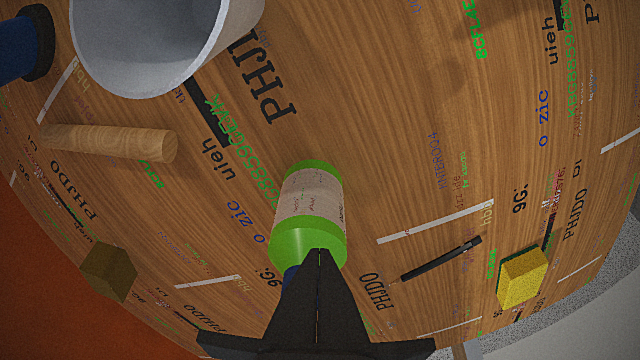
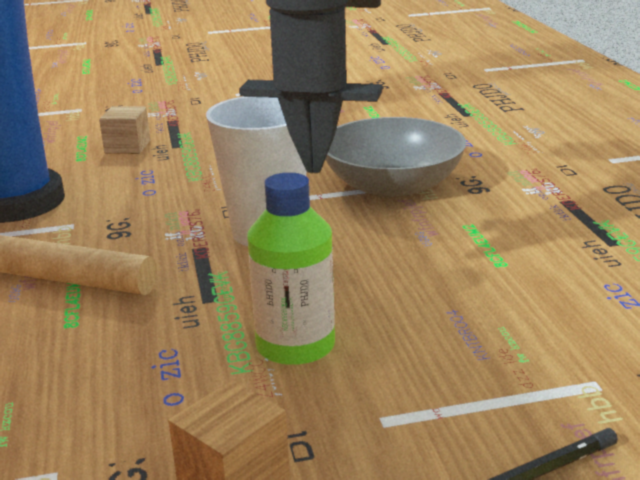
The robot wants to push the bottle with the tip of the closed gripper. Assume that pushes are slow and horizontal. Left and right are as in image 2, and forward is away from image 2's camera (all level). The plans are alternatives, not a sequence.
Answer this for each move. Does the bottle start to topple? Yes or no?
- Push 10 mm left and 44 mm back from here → Yes
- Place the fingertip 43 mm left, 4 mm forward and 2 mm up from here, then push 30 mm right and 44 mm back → Yes
